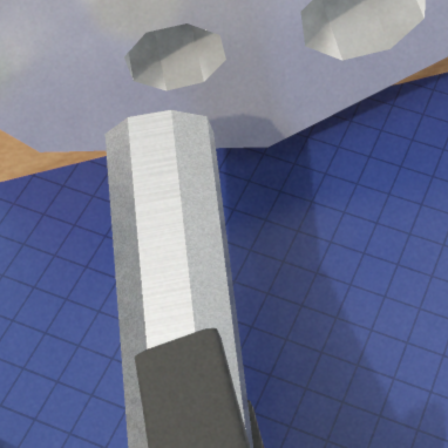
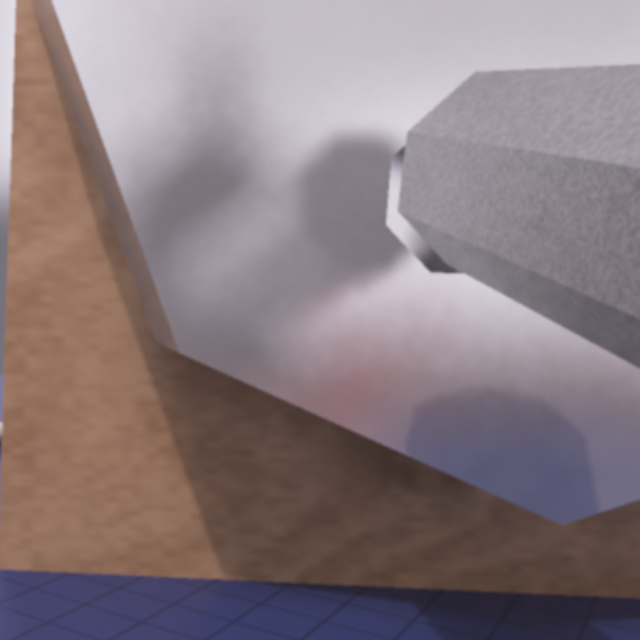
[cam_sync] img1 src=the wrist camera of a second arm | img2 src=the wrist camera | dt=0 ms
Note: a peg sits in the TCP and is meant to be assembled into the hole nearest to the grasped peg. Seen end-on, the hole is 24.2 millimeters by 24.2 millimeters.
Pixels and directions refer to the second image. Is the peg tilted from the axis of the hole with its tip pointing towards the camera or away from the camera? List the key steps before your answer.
Tip at x=502, y=170
20 mm back along its center line: x=582, y=188
If it were straight, that would be at x=608, y=147
The difference has a component of 28.2 px towards the camera
At about 10.24 px/mm, that's 28.2 / 10.24 = 2.8 mm
Its rear end leans asin(2.8 / 20) = 8° that way, so its tip points away from the camera
Final answer: away

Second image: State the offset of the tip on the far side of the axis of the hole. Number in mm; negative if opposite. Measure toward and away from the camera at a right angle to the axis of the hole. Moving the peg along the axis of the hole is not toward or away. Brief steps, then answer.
The second image: tip at x=502, y=170, hole at x=471, y=192
The first image: tip at x=160, y=132, hole at x=176, y=58
Let g be the gap along the axis, d the offset away from the second image's camera, and s the offset downward in the second image
s ≈ -2.1 mm
In the second image it looks 3.6 mm out along the axis: 0.44 g + 0.9 d + 0.01 s = 3.6
In the first image it looks 16.9 mm out along the axis: 0.76 g - 0.19 d + 0.62 s = 16.9
Solving: g = 22.2 mm, d = -6.8 mm
Final answer: -6.8

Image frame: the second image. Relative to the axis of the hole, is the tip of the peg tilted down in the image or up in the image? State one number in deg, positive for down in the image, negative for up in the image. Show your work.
Tip at x=502, y=170
20 mm back along its center line: x=582, y=188
If it were straight, that would be at x=608, y=147
The difference has a component of 34.6 px down in the image
At about 9.78 px/mm, that's 34.6 / 9.78 = 3.5 mm
Its rear end leans asin(3.5 / 20) = 10° that way, so its tip points up in the image
Final answer: -10

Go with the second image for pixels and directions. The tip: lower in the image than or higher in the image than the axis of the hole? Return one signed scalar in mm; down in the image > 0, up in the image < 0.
-2.1
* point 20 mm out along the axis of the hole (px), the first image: x=189, y=120
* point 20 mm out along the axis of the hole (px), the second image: x=551, y=177
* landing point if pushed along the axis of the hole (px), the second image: x=423, y=188
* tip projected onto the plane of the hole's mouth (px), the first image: x=148, y=63
